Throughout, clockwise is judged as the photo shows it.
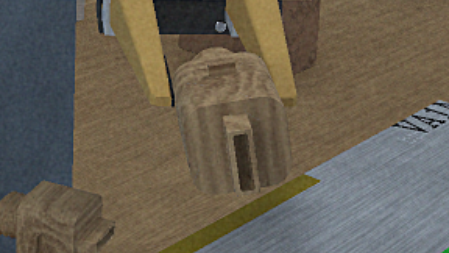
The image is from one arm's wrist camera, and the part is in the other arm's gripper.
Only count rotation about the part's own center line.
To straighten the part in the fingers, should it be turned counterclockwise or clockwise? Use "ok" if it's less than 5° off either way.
clockwise
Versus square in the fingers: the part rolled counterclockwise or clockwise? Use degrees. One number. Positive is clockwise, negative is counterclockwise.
-11.5
